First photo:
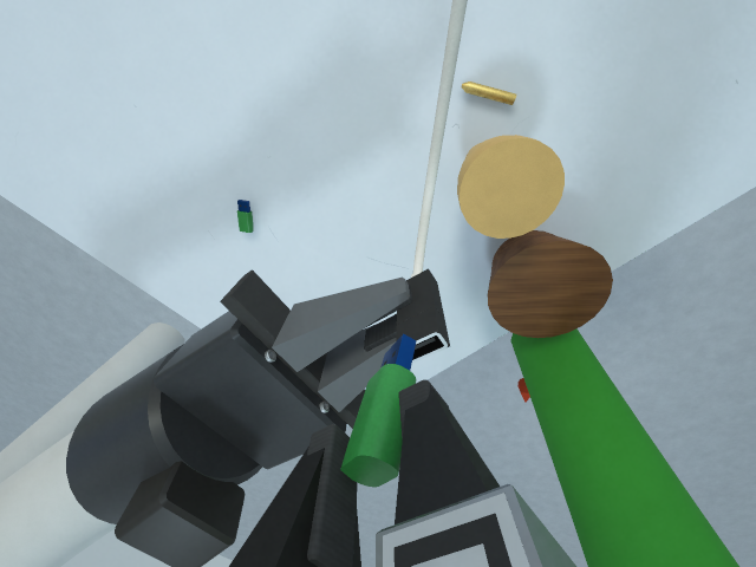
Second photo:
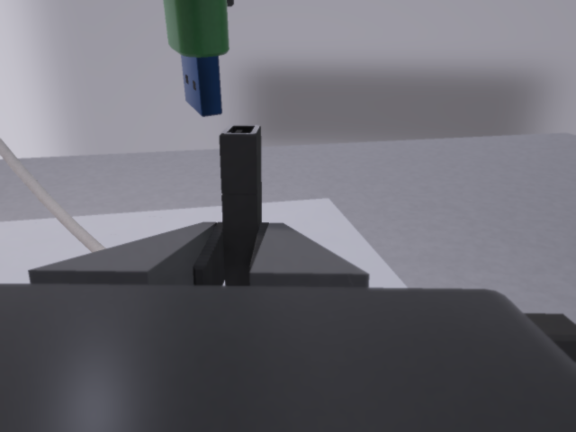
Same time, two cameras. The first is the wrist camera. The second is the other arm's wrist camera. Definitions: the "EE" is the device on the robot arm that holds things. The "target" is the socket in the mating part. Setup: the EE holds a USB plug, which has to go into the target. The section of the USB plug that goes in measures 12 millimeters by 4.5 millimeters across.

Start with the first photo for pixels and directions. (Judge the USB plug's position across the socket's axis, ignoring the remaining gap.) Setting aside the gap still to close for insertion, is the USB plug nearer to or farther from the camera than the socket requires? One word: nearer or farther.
nearer
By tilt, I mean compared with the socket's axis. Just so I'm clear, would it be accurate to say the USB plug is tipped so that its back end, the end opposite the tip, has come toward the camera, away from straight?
No
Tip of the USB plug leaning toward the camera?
Yes
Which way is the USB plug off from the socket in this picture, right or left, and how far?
Left, 7.0 mm
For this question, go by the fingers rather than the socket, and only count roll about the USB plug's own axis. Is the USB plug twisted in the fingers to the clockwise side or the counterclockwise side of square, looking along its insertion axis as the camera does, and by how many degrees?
the counterclockwise side, 28 degrees
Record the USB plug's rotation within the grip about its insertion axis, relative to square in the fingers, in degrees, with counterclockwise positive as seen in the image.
+28°
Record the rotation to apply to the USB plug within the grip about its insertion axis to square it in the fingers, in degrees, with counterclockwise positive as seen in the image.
-28°
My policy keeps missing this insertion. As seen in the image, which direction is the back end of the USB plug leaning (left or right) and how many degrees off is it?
Left, 11 degrees
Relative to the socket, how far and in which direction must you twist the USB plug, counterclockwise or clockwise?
Twist it 28° clockwise.
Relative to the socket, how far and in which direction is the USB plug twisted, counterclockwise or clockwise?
It's twisted 28° counterclockwise.
